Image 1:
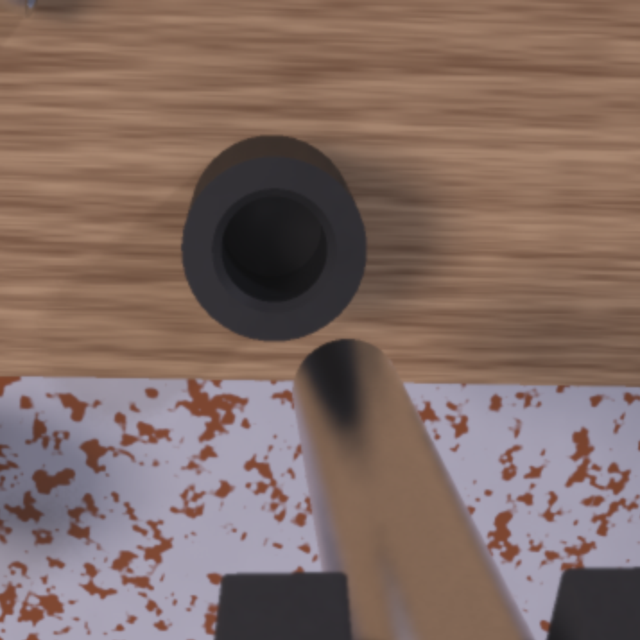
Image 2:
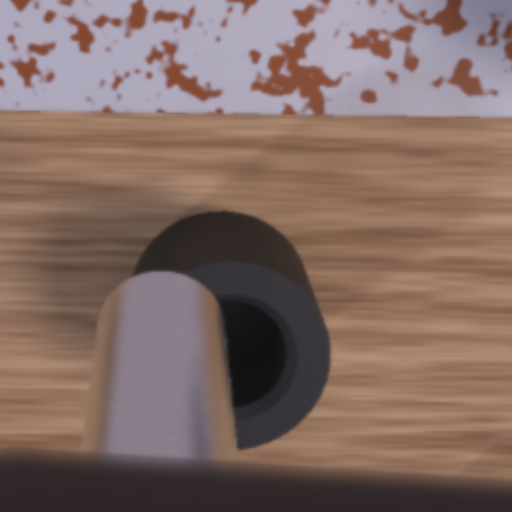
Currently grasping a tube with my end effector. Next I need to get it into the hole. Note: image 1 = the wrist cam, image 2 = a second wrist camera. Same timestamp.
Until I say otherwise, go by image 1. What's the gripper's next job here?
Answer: Swing the tube's rear end 3 degrees down in the image, pivoting on its leading end. Shift the tube 10.6 mm left and 15.8 mm up in the image. Then slide it straight in.
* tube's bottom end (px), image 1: [346, 391]
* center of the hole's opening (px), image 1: [274, 252]
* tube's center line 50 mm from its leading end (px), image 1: [385, 509]
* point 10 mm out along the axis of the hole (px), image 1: [275, 265]
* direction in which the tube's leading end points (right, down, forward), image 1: [-0.05, -0.35, 0.94]
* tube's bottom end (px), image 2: [161, 330]
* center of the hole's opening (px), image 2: [228, 359]
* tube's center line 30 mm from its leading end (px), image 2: [159, 445]
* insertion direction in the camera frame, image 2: [0.00, -0.33, 0.95]
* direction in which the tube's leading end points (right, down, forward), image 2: [0.02, -0.38, 0.92]
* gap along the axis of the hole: 27.9 mm
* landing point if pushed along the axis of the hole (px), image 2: [159, 264]
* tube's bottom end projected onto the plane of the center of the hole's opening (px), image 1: [334, 339]
